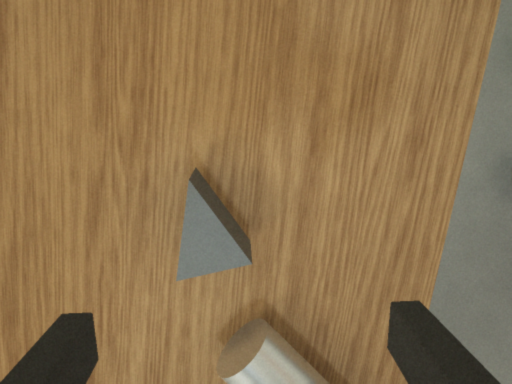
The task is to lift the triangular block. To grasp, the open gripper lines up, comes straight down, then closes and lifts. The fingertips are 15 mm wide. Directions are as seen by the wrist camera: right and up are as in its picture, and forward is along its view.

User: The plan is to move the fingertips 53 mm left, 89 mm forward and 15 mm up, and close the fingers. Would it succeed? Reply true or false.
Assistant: false
